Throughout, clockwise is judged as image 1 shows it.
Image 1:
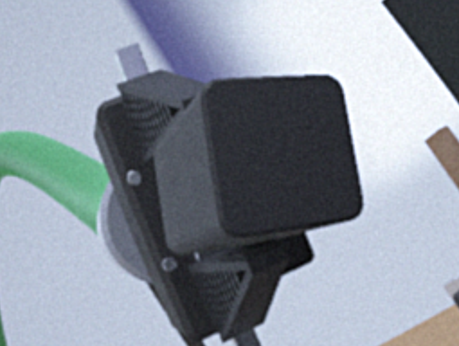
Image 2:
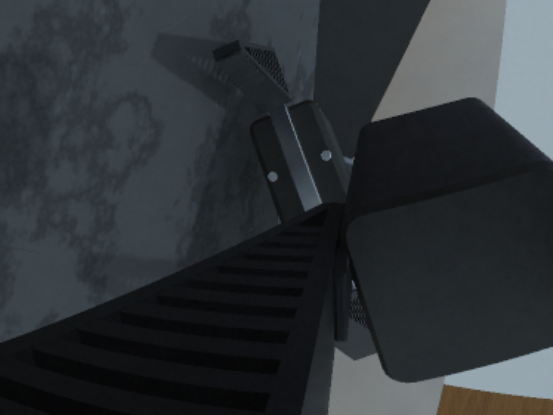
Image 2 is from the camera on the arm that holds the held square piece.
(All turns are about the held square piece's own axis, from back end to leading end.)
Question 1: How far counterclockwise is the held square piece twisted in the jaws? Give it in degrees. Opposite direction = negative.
-14
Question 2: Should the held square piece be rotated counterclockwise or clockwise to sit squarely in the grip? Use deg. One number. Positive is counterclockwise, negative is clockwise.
+14
